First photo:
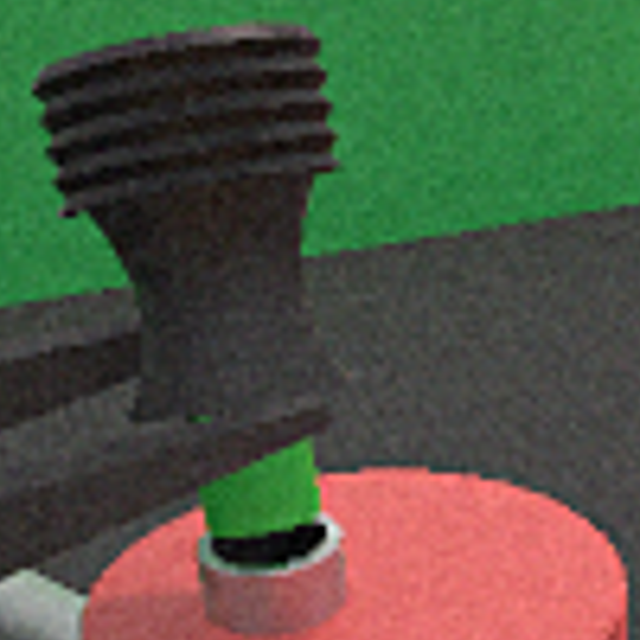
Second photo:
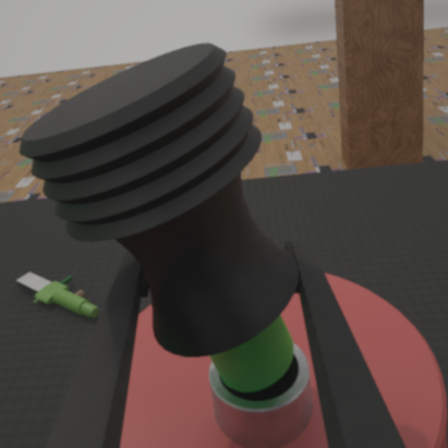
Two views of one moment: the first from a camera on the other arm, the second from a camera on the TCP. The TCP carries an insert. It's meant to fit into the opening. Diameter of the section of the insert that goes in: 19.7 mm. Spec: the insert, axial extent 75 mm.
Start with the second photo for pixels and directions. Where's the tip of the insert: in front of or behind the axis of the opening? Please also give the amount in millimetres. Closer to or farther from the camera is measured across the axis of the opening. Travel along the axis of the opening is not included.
0 mm
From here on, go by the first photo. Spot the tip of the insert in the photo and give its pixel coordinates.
[265, 523]
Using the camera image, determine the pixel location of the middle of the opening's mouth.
[267, 538]
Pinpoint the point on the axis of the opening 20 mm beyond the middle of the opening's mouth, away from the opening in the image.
[252, 428]
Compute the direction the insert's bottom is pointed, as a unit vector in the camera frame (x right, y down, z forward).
[0.17, 0.95, 0.25]
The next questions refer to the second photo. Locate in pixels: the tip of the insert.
[257, 358]
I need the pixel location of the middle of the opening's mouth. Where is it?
[258, 367]
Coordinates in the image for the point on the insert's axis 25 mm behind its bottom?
[216, 279]
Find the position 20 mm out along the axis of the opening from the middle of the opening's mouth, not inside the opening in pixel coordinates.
[250, 300]
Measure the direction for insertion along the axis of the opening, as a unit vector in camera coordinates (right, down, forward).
[0.12, 0.94, 0.31]
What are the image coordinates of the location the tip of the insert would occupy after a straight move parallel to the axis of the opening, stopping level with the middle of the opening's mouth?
[258, 367]
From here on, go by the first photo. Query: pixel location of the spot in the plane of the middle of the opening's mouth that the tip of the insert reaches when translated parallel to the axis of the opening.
[267, 538]
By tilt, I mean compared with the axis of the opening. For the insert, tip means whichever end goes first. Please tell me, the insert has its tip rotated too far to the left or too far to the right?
Too far to the right.
